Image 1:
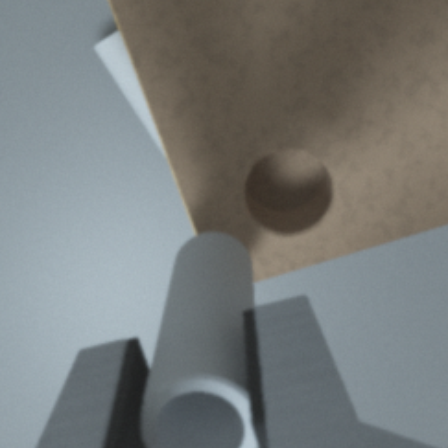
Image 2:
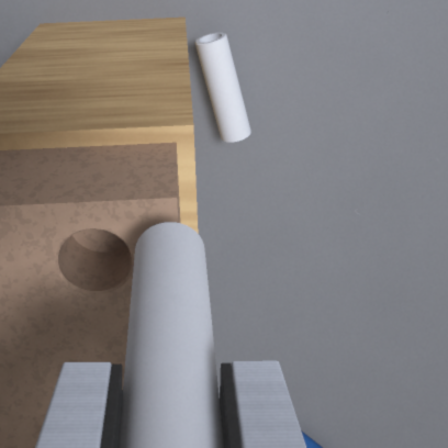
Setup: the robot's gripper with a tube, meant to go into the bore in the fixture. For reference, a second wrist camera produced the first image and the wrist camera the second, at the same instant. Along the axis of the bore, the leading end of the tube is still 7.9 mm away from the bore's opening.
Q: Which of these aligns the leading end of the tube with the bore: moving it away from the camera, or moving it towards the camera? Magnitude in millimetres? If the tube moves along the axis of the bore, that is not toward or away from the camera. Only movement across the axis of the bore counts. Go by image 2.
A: away, 11 mm

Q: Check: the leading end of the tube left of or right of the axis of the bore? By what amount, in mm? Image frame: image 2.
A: right, 17 mm

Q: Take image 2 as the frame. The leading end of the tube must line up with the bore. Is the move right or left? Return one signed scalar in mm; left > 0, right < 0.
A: 17
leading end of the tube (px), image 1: (213, 269)
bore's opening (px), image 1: (288, 192)
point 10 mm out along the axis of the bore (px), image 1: (293, 208)
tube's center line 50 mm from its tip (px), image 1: (200, 424)
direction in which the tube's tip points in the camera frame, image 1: [0.05, -0.29, 0.96]
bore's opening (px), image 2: (94, 262)
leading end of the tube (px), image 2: (170, 252)
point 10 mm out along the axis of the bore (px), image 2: (88, 292)
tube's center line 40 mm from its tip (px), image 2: (170, 421)
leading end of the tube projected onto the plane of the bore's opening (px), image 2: (170, 230)
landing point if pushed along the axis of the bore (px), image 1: (214, 254)

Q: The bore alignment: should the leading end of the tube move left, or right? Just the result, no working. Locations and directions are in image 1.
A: right

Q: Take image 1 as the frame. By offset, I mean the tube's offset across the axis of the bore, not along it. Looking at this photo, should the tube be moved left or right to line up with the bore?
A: It should be moved right.
